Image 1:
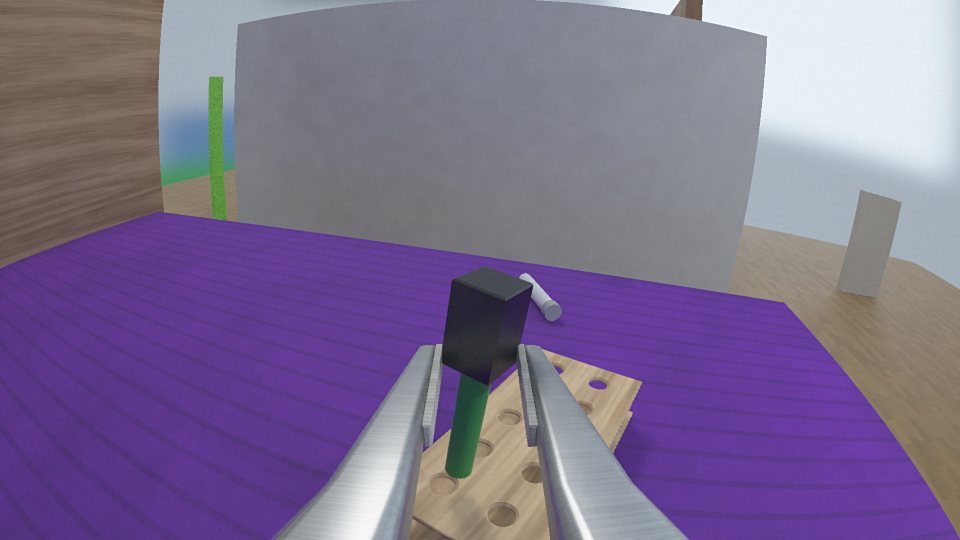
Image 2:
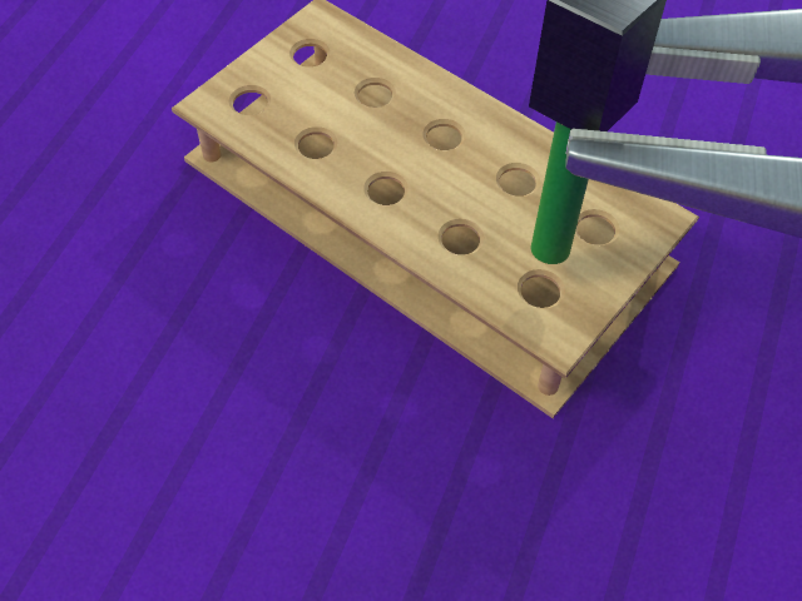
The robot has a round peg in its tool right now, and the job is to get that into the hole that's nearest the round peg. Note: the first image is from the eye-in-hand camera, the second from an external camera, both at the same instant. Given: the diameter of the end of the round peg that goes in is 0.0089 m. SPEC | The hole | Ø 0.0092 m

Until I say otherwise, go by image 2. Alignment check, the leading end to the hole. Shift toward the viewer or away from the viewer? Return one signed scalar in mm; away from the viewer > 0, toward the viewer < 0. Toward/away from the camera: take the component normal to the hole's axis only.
-5
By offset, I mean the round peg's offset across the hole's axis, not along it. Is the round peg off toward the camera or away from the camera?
away from the camera
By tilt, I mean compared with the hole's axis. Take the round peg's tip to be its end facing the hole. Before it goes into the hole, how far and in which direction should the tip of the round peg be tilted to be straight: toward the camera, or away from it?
5° away from the camera
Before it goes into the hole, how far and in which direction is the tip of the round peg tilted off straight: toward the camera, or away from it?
5° toward the camera
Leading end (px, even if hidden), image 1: [458, 470]
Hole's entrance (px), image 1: [442, 483]
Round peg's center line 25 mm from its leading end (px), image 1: [469, 414]
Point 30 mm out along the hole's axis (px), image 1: [444, 417]
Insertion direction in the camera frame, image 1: [-0.07, 0.94, 0.34]
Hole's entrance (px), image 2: [541, 288]
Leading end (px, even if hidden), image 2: [549, 252]
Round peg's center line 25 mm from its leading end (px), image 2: [567, 173]
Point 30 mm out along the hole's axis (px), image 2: [560, 207]
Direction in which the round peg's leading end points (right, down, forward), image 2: [-0.03, 0.62, 0.79]
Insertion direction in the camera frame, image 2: [-0.01, 0.55, 0.84]
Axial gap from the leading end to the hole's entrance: 8 mm
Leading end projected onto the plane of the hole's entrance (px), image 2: [545, 271]
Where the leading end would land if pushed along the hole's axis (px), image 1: [457, 486]
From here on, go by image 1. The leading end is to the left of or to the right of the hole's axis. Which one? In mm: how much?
Right, 5 mm
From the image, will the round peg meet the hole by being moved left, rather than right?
Yes
